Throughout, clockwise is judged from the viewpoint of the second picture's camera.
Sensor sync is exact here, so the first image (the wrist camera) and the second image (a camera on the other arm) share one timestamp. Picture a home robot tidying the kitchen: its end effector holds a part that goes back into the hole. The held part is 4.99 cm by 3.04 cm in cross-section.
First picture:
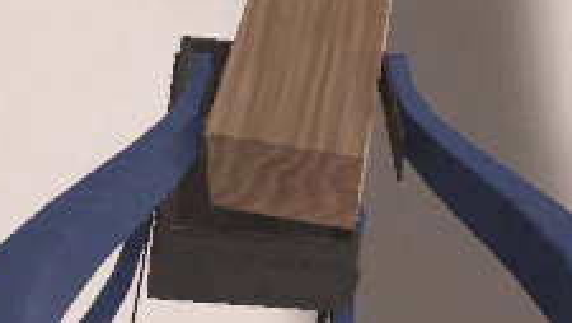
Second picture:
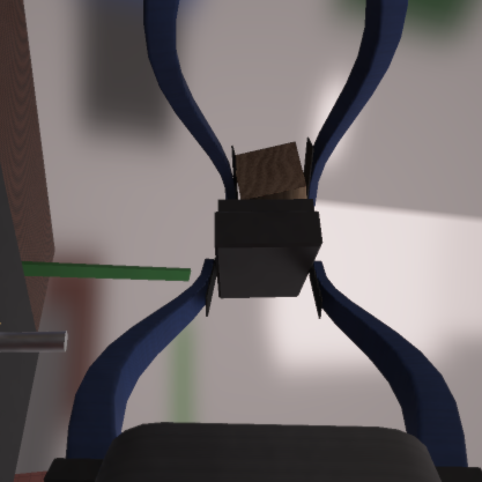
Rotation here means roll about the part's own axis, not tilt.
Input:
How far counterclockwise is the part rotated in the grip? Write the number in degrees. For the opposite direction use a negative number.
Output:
+11
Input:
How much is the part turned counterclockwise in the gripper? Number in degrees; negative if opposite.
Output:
+11
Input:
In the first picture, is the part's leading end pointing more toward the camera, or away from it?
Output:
away
